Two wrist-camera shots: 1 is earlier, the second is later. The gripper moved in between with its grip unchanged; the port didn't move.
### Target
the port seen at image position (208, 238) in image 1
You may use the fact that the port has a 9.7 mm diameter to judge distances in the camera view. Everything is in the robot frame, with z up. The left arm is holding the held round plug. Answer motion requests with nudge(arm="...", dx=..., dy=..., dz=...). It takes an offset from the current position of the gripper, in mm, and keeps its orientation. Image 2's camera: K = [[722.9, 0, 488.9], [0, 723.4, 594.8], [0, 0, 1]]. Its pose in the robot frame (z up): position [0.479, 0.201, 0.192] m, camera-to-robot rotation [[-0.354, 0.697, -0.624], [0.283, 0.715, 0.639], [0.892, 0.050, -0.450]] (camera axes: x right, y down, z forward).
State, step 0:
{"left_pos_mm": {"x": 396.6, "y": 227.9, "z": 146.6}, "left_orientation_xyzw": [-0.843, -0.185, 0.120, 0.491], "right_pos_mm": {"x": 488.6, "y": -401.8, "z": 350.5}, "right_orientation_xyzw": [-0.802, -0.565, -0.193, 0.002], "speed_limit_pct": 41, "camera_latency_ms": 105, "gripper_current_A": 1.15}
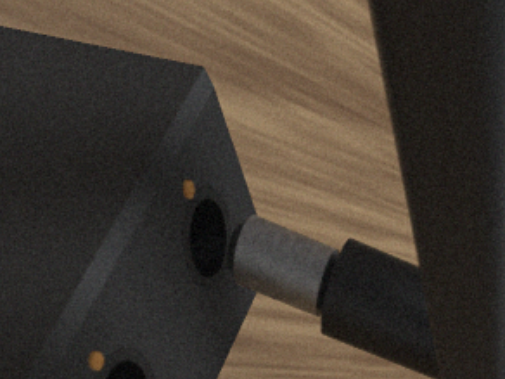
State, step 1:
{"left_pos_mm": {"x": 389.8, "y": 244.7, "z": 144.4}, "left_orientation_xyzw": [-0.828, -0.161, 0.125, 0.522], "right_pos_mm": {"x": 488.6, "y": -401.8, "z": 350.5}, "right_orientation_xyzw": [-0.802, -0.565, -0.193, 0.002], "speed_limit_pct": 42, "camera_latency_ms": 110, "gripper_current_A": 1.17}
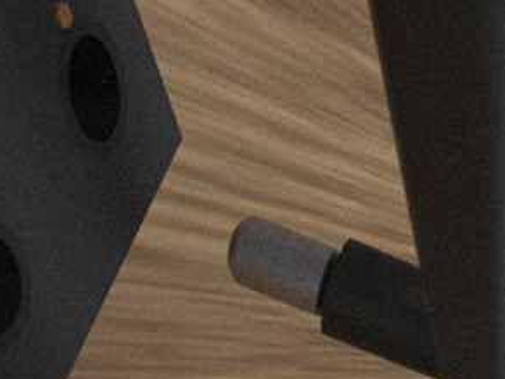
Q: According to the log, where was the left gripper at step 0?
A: {"x": 396.6, "y": 227.9, "z": 146.6}

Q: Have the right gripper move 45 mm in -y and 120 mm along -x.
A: nudge(arm="right", dx=-120.0, dy=-45.0, dz=0.0)
